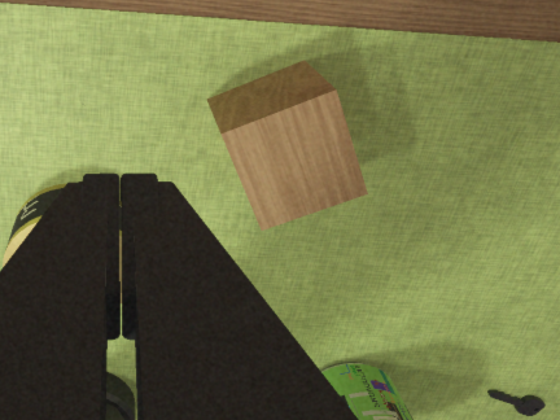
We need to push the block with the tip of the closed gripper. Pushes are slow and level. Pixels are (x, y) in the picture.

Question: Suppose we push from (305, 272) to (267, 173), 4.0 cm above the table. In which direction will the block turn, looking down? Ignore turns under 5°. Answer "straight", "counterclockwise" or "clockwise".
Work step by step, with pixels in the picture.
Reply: In the picture, it goes mostly up.
The center of mass is at (283, 144). Projected to the push's height, it's at (293, 159).
The push's line passes left of the center of mass.
Pushing up, left of the center of mass, turns it clockwise.
Answer: clockwise
